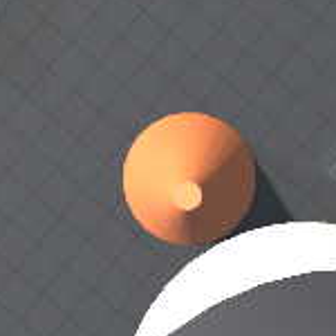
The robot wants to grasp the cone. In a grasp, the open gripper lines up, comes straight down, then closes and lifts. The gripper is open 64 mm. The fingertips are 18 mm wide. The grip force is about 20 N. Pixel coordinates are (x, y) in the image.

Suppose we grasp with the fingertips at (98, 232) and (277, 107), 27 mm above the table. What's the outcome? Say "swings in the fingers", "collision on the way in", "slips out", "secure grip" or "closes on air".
secure grip
